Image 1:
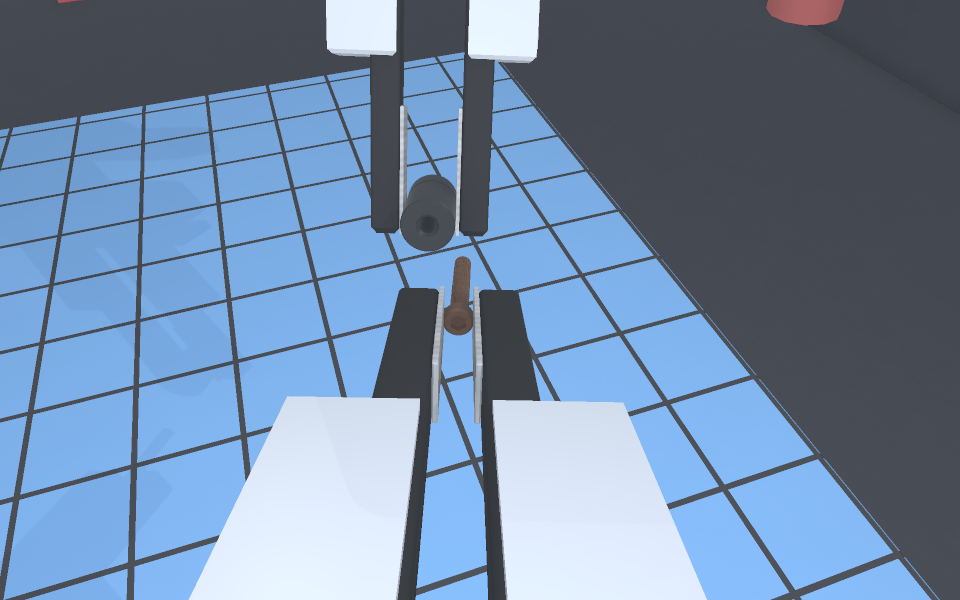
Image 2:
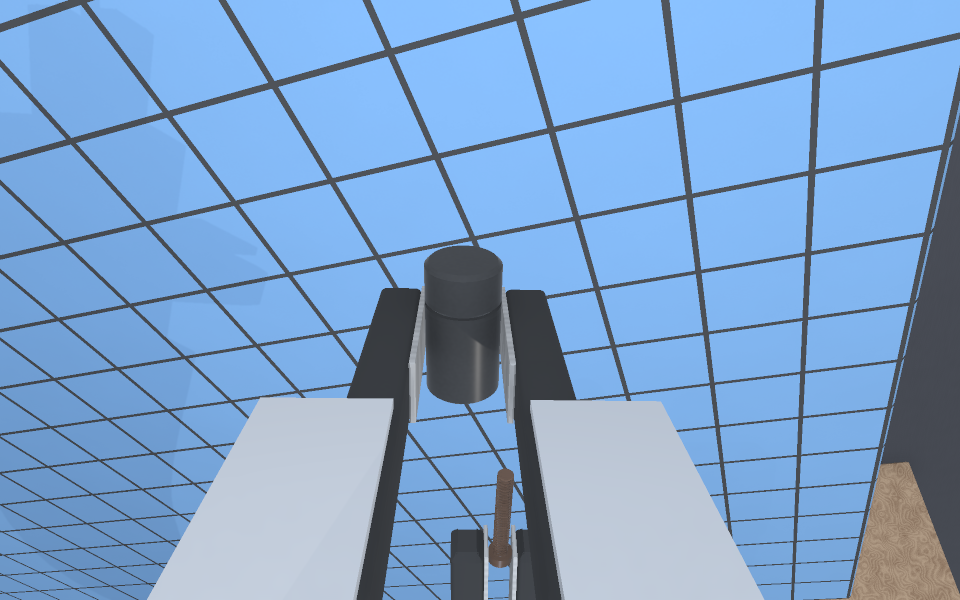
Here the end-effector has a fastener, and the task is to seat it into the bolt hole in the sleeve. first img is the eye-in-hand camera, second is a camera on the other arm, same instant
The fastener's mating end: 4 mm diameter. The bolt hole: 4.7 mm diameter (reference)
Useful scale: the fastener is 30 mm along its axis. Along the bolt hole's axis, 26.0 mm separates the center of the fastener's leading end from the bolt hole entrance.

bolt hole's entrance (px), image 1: x=427, y=225
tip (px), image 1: x=462, y=263
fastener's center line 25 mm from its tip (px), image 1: x=459, y=311
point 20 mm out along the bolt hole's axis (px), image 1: x=422, y=250
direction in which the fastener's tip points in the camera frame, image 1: [0.01, -0.45, 0.89]
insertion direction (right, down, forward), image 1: [-0.01, -0.40, 0.92]
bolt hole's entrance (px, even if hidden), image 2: x=462, y=383
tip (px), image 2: x=505, y=474
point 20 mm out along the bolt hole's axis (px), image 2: x=462, y=456
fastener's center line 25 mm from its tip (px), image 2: x=500, y=545
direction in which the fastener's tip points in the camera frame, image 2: [0.03, -0.85, -0.53]
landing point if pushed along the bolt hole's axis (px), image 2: x=510, y=381
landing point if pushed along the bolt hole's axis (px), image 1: x=464, y=229
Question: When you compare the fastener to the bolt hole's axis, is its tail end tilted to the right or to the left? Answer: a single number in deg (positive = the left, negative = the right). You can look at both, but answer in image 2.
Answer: 1
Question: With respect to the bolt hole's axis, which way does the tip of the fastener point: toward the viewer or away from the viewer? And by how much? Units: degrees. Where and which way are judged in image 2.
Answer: toward, 3°
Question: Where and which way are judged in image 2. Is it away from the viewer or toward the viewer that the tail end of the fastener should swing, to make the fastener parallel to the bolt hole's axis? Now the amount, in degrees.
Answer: toward, 3°
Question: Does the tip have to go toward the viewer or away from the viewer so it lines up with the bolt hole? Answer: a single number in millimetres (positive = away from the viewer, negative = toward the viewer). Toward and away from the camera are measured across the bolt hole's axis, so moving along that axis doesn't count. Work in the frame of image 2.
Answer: -1.2
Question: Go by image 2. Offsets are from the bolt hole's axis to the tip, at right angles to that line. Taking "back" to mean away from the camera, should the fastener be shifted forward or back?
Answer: forward
